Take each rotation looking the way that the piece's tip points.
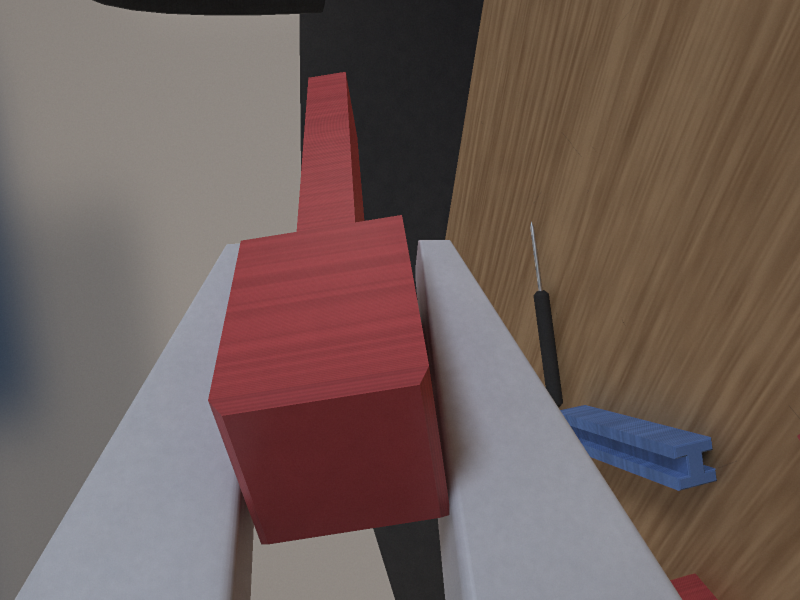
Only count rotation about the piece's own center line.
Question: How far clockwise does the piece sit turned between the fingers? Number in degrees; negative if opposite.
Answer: -9.1
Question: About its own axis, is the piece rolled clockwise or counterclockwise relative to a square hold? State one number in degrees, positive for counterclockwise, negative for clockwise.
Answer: 9.1
